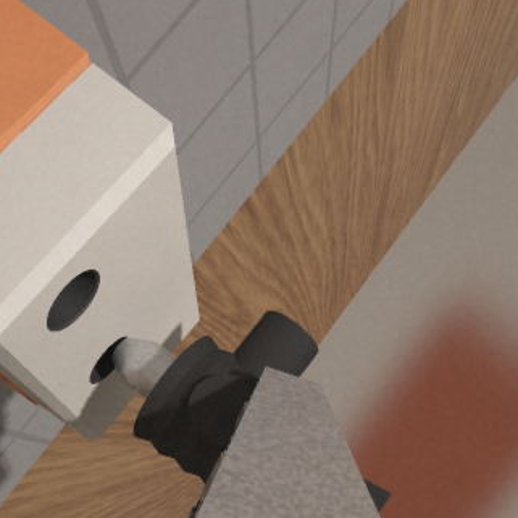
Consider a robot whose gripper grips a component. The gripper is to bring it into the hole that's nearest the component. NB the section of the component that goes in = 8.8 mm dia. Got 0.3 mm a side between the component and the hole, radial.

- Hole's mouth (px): (109, 360)
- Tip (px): (121, 349)
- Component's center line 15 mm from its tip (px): (193, 401)
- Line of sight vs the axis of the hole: 73 degrees
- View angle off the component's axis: 72 degrees
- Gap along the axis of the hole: 0 mm
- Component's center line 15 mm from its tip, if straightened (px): (193, 402)
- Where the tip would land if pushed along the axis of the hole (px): (120, 348)
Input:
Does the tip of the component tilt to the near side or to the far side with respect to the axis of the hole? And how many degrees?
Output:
1 degree to the far side
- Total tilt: 1 degree
